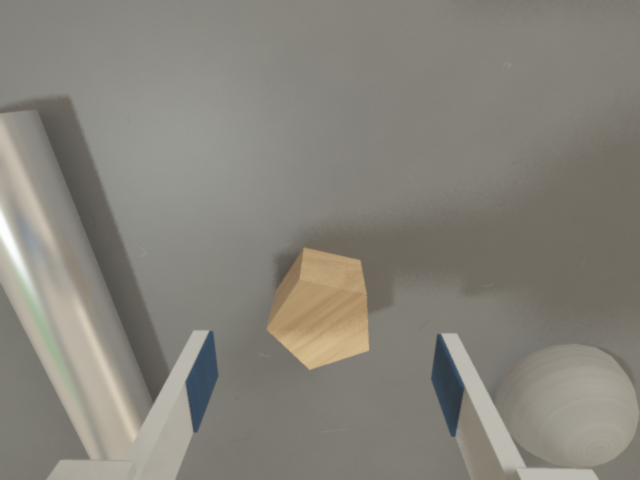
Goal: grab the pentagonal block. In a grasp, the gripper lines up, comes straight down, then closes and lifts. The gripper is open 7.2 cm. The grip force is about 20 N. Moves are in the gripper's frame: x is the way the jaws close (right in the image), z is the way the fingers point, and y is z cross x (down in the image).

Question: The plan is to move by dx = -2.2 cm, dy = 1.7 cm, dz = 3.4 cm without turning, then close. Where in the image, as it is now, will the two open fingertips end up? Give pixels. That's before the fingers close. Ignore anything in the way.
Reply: [190, 334] and [357, 336]

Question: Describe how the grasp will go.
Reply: A finger hits the pentagonal block on the way in.
